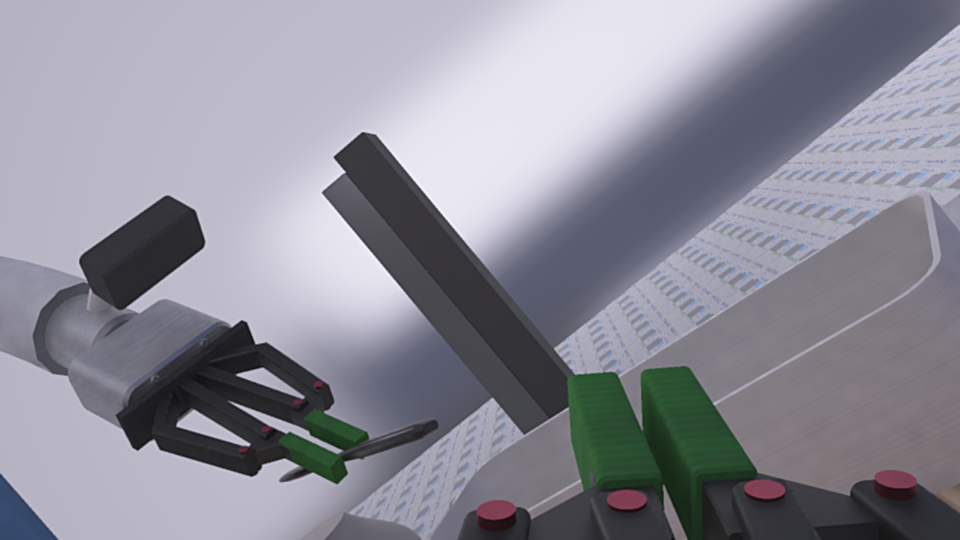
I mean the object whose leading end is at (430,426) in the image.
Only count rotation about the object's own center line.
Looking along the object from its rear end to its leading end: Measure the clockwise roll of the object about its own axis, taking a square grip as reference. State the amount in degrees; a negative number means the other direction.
-16.5
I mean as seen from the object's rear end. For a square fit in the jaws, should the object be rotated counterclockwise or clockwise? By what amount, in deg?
16.5° clockwise
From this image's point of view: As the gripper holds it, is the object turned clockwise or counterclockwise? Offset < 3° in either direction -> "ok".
clockwise
